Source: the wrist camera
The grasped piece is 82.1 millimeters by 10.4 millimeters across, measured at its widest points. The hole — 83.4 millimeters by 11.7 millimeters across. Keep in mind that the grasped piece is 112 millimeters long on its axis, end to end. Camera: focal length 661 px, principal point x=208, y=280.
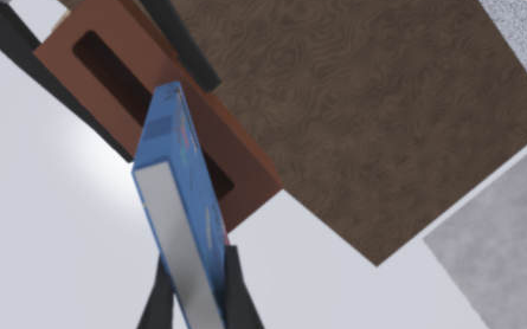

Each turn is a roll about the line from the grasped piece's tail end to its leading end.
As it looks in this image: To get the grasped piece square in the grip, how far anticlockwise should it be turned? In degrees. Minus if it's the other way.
-16

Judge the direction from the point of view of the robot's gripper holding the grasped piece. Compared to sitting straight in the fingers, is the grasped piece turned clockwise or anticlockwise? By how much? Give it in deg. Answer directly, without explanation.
anticlockwise, 16°
